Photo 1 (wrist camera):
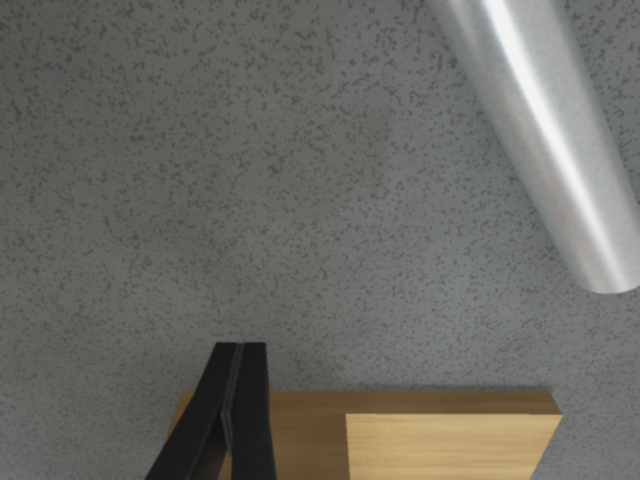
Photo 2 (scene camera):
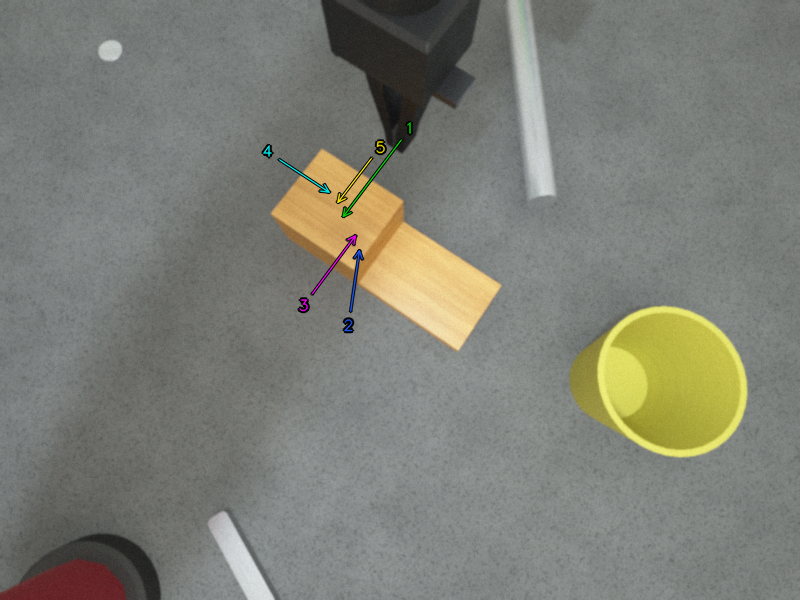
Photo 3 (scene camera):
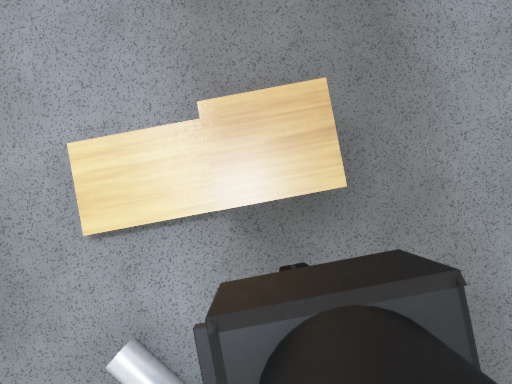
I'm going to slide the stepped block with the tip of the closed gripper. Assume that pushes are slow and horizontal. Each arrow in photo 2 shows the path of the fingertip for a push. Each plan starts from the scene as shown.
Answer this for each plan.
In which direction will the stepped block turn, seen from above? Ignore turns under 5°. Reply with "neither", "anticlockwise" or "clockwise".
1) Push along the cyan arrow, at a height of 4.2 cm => neither
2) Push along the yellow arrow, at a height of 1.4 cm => anticlockwise
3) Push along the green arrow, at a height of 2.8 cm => anticlockwise
